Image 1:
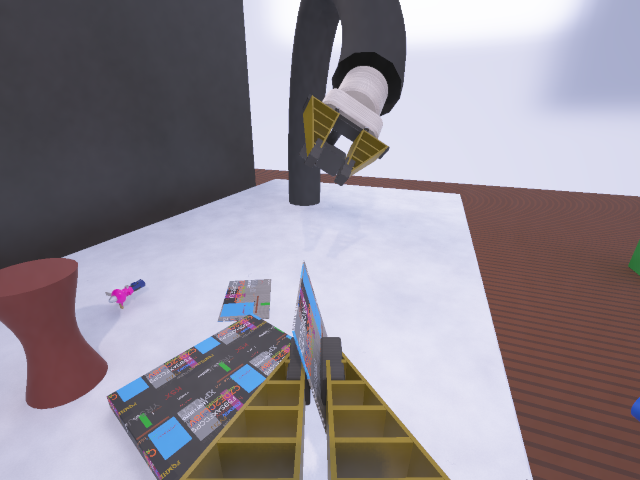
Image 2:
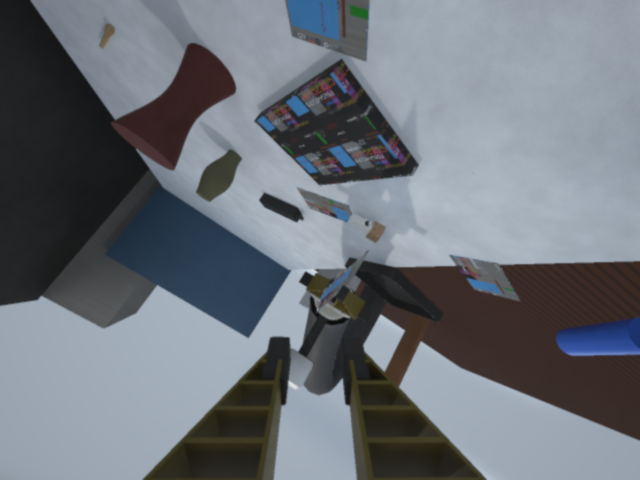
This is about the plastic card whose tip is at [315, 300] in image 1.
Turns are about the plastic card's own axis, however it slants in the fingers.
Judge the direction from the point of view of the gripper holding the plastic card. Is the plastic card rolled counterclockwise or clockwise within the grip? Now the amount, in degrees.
16° counterclockwise
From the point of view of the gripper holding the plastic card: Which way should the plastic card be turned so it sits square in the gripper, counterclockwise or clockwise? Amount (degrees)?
16° clockwise
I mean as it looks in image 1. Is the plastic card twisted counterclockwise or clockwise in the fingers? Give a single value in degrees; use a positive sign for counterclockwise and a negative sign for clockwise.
16
